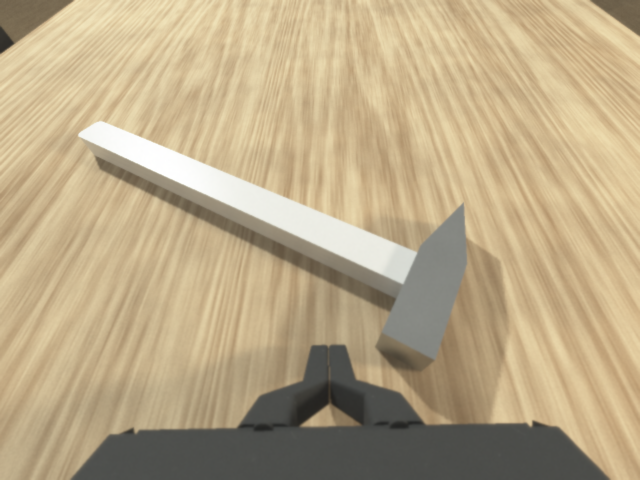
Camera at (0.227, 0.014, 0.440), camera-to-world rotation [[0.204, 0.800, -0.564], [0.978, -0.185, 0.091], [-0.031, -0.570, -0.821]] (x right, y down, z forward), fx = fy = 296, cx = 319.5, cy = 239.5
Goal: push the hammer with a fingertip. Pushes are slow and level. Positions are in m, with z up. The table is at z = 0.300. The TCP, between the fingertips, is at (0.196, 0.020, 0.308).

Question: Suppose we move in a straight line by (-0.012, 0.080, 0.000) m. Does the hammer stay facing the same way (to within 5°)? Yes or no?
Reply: No
